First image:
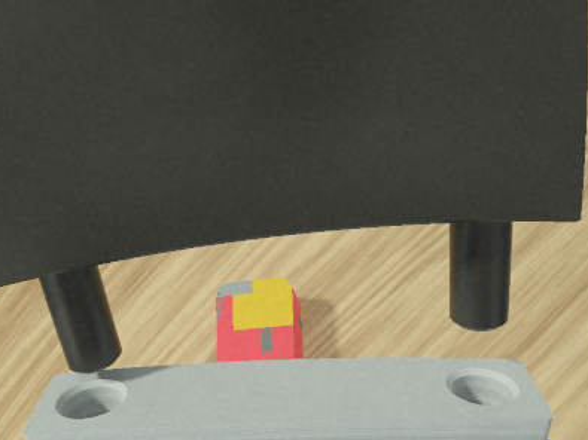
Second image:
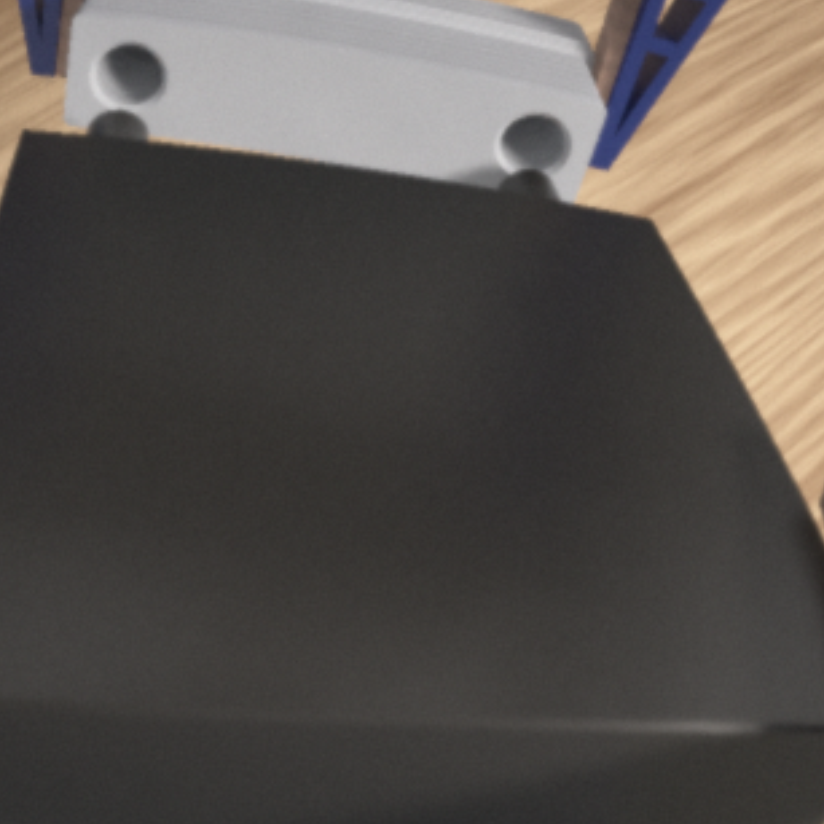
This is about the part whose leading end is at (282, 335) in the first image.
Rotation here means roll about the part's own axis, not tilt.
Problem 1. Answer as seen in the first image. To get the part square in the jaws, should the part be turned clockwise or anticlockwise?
anticlockwise
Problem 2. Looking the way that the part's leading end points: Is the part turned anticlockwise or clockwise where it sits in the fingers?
clockwise
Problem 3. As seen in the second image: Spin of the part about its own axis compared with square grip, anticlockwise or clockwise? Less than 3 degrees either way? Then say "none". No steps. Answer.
clockwise
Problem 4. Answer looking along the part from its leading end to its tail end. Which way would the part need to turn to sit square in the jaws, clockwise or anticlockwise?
clockwise
